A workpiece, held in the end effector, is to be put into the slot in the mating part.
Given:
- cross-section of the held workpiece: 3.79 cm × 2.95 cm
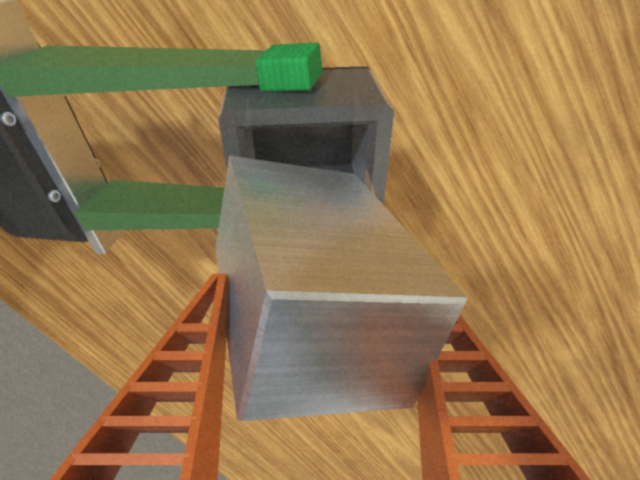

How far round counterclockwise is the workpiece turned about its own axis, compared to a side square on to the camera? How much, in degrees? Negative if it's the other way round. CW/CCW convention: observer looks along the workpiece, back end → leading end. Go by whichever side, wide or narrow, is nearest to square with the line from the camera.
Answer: -34

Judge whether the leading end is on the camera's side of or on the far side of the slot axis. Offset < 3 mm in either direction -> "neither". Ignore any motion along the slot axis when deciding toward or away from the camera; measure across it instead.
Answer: Far side

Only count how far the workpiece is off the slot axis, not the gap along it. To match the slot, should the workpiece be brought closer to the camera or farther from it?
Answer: Closer

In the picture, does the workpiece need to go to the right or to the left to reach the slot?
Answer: It needs to go to the right.

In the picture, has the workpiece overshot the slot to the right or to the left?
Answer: It has overshot to the left.

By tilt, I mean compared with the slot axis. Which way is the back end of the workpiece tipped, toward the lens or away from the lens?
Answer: Toward the lens

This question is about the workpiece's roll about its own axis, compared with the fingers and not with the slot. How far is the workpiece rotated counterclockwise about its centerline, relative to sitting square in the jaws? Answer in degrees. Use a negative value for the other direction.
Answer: -14

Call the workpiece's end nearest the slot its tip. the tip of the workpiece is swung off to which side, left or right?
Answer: left

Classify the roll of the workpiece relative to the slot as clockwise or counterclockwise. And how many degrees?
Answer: 16 deg clockwise

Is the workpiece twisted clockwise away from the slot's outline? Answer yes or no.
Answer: Yes
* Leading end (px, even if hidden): (284,209)
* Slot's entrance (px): (308,172)
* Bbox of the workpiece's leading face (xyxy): [218, 158, 350, 251]
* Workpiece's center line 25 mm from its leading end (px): (304,252)
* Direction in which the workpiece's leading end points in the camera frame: [-0.27, -0.50, 0.82]
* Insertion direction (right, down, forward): [-0.09, -0.64, 0.76]
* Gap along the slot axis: 14 mm
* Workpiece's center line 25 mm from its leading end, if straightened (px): (287,265)
